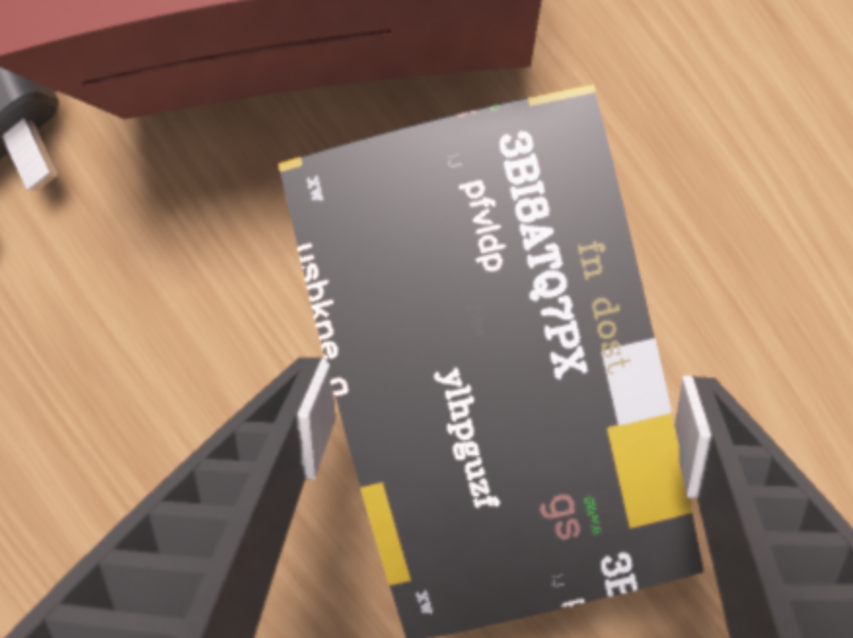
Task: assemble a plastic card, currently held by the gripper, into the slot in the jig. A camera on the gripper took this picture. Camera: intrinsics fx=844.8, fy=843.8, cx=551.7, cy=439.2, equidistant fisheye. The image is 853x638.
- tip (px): x=434, y=120
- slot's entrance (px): x=227, y=54
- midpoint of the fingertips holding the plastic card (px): x=505, y=396
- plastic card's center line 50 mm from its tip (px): x=505, y=411
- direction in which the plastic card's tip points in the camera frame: [-0.23, -0.96, -0.17]
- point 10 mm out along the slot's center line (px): x=229, y=110
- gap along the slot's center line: 0.0154 m
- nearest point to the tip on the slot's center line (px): x=230, y=141
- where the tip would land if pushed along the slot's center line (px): x=428, y=34
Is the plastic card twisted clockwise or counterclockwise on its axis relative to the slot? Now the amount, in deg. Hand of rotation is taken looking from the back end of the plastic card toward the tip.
counterclockwise, 1°
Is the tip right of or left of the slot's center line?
right
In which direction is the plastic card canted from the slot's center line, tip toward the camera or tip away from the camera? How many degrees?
away, 3°
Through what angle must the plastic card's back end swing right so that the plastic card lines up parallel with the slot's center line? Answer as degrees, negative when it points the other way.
-9
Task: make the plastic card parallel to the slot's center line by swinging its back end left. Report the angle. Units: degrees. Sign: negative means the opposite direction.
9
